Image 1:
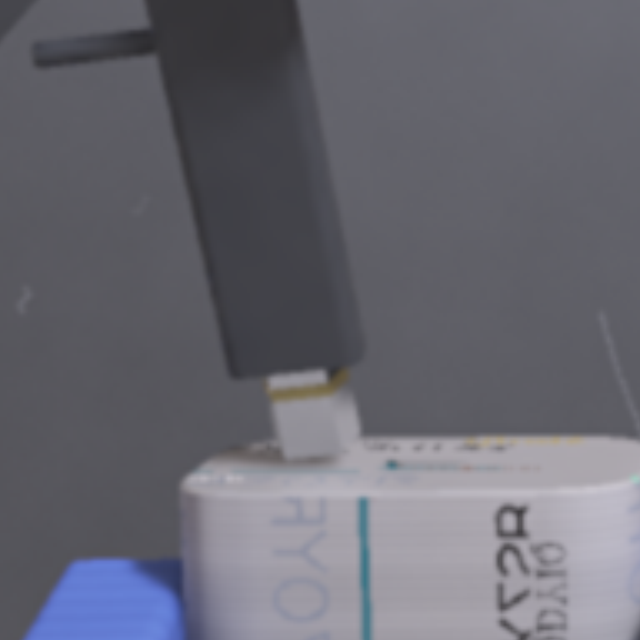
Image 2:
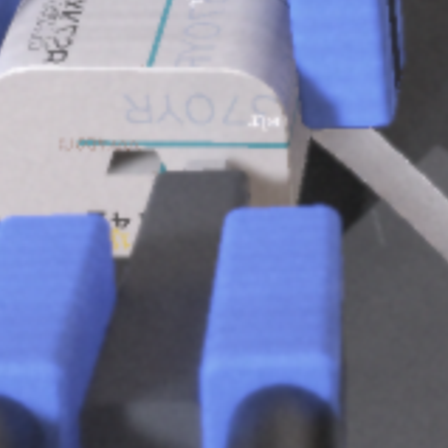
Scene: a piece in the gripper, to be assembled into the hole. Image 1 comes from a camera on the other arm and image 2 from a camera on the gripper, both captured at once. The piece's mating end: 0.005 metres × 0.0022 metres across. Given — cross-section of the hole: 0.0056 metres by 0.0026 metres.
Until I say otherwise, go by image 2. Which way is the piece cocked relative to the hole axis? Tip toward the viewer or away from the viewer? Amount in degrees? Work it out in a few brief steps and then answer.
If it were straight, the piece would be seen about 37° from end-on
It's seen about 16° from end-on
Its rear end leans 37 - 16 = 21° toward the viewer, so its tip points away from the viewer
Final answer: away, 21°

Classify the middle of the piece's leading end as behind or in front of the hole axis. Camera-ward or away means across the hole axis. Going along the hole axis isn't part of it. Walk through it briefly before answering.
Image 2: tip at (206, 171), hole at (136, 162)
Image 1: tip at (316, 448), hole at (422, 463)
Let g be the gap along the axis, d the offset away from image 2's camera, and s the offset to the right in image 2
s ≈ 5.9 mm
In image 2 it looks -0.9 mm out along the axis: 0.61 g + 0.79 d - 0.02 s = -0.9
In image 1 it looks 1.1 mm out along the axis: 0.99 g + 0.14 d + 0.07 s = 1.1
Solving: g = 0.9 mm, d = -1.7 mm
Final answer: in front
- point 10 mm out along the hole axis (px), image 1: (417, 291)
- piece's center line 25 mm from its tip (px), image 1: (230, 45)
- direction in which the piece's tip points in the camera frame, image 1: [0.14, 0.89, 0.43]
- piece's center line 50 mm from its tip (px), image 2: (153, 387)
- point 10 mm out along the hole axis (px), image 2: (115, 234)
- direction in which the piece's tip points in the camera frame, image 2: [0.02, -0.21, 0.98]
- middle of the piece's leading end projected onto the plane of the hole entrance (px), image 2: (208, 164)
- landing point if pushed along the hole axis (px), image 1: (317, 464)

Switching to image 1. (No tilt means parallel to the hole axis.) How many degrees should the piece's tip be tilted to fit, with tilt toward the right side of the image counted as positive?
-9°

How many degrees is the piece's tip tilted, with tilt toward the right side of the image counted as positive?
9°
